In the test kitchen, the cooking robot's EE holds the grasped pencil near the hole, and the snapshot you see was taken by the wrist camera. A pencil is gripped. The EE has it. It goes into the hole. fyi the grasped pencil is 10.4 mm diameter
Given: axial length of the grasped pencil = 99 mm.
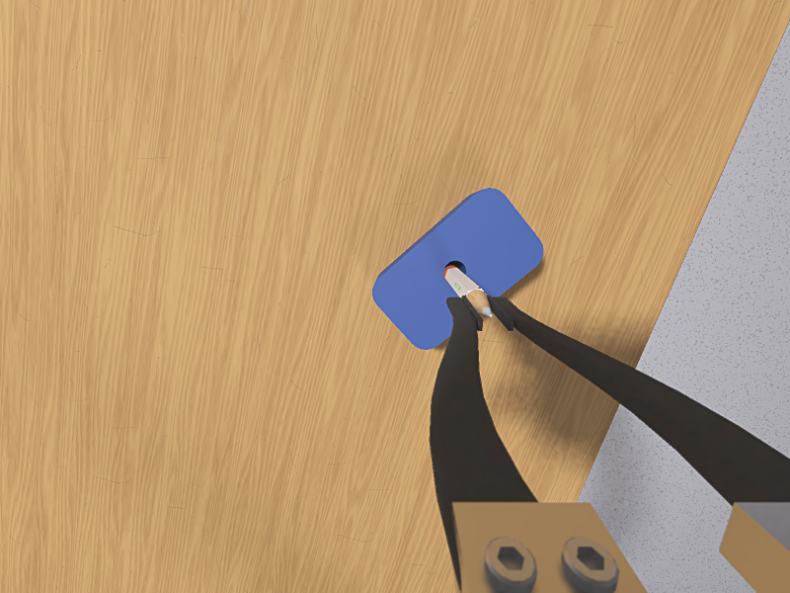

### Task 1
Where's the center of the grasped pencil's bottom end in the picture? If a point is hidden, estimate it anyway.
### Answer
[451, 273]
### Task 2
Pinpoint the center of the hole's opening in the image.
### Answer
[455, 271]
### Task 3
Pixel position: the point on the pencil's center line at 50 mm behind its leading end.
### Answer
[465, 288]
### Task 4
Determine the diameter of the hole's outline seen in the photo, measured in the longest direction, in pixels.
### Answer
22 px
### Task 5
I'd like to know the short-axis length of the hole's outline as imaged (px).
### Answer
21 px
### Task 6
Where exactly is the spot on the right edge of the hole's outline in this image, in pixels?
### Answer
[466, 271]
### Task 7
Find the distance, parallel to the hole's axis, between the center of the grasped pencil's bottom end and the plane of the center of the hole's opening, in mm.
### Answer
Unclear when looking along the axis: probably 0 to 21 mm. A side view would help.
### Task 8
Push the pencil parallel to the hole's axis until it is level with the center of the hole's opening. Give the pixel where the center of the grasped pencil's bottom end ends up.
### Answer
[450, 272]
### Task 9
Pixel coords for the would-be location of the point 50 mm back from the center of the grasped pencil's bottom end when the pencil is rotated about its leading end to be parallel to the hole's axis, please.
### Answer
[465, 288]
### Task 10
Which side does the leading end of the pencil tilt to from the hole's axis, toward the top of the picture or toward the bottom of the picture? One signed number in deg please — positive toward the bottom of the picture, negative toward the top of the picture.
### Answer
0.0
